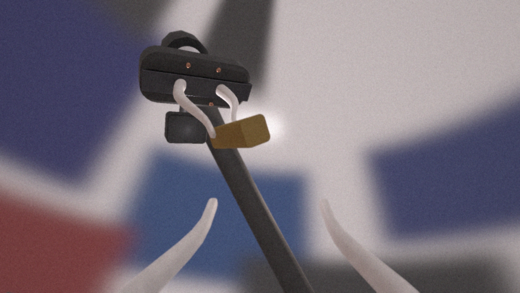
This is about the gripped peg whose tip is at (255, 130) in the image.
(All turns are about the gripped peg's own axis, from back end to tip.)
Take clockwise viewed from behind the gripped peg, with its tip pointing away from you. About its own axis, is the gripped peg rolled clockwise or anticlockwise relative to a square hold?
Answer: Clockwise
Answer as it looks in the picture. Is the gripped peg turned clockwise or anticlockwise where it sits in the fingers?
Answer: Anticlockwise
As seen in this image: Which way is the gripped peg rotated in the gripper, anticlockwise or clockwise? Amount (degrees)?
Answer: 19 degrees anticlockwise
